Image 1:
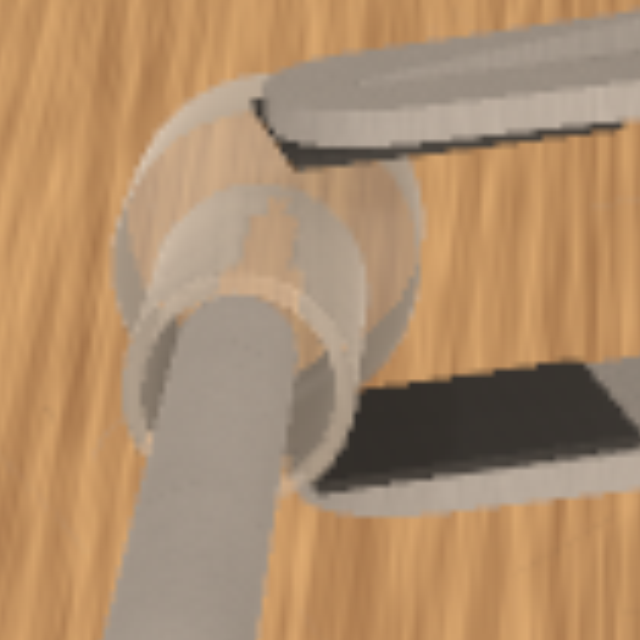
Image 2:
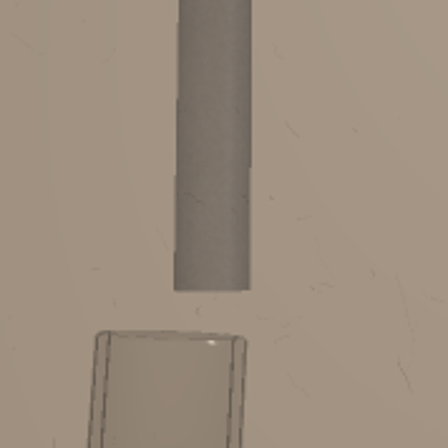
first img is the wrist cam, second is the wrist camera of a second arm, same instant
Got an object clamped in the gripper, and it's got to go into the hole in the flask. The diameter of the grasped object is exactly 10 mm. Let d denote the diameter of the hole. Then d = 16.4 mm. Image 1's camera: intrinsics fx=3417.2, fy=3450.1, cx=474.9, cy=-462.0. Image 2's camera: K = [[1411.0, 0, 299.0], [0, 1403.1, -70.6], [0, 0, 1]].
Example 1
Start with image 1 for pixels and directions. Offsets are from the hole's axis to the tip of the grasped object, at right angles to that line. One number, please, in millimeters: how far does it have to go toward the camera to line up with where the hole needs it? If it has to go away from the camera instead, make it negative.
-4.9 mm
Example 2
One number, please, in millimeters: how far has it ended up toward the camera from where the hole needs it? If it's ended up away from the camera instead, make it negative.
+4.9 mm
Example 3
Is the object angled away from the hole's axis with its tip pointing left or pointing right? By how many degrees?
1 deg left
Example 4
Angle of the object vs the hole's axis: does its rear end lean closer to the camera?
no
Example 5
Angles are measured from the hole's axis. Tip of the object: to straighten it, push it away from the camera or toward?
Away
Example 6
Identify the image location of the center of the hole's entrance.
(238, 392)
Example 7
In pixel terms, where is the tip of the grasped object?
(236, 353)
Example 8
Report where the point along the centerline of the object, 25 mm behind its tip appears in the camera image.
(214, 467)
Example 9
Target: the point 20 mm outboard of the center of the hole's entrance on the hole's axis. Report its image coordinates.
(221, 471)
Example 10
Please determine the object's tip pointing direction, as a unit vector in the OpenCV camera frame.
[0.00, -0.10, 0.99]
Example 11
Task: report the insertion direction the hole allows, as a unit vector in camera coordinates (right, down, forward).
[0.00, -0.06, 1.00]
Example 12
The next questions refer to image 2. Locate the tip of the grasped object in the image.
(212, 290)
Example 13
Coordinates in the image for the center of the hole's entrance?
(171, 334)
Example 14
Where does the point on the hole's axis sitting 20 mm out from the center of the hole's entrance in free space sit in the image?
(181, 179)
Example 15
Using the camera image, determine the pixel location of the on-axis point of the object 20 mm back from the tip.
(213, 136)
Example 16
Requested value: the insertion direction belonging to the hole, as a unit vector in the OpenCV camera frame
[-0.04, 0.97, -0.23]
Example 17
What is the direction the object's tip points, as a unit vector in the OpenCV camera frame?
[0.00, 0.97, -0.23]
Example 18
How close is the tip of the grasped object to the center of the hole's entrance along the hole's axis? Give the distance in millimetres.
5.8 mm
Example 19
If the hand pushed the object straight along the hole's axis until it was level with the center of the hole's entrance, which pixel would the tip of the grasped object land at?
(209, 336)
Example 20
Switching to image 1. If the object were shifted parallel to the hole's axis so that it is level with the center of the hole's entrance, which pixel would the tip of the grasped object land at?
(241, 333)
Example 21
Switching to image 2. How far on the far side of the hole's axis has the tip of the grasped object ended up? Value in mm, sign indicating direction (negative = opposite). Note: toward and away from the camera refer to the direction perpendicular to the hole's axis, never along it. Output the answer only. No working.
-0.9
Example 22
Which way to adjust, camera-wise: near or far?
Far.
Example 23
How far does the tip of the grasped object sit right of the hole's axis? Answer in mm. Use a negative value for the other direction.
4.9
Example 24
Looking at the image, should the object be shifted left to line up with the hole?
Yes
